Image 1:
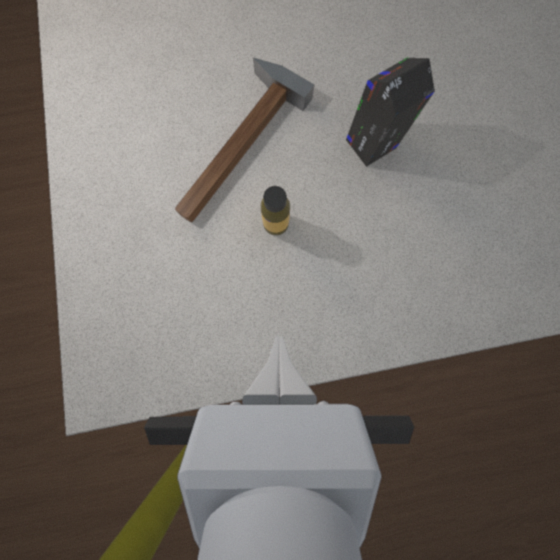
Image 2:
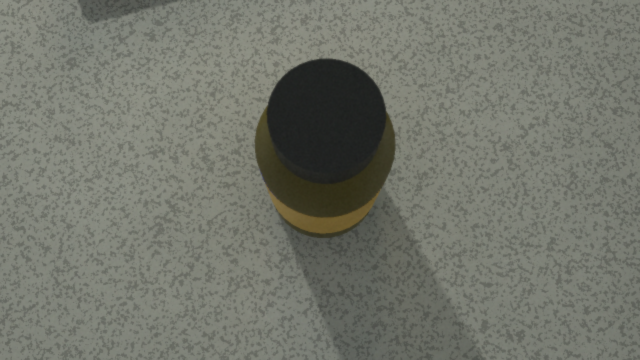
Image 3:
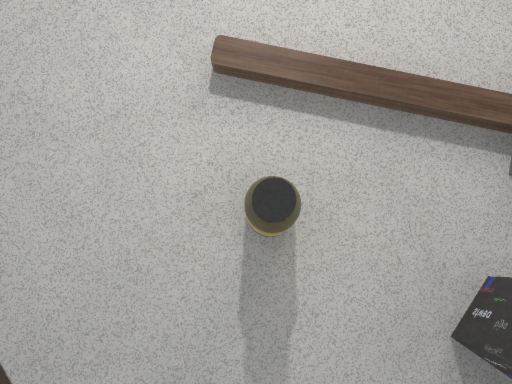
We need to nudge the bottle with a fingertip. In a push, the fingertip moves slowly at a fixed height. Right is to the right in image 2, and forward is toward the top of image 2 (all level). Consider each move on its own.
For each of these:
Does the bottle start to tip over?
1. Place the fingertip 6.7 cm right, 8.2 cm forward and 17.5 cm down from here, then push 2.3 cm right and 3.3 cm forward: No
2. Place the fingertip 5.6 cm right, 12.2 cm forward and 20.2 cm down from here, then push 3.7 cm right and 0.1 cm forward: No
